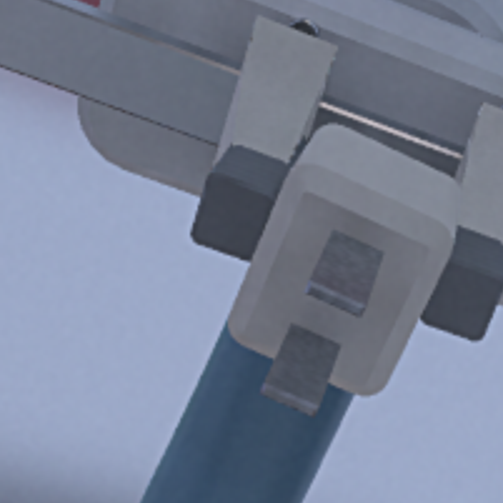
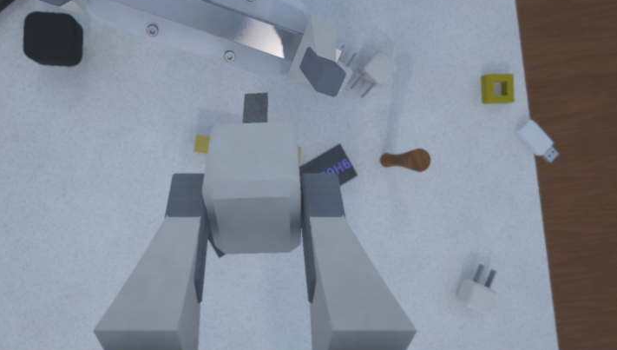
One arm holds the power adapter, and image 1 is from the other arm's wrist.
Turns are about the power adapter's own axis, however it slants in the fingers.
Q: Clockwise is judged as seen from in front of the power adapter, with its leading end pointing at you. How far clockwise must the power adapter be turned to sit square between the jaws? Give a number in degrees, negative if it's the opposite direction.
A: -4.5
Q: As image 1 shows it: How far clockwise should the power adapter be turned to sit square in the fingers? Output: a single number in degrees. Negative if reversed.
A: -4.5
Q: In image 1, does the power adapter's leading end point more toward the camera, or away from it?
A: Toward
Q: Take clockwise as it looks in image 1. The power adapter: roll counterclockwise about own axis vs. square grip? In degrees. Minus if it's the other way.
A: -4.5
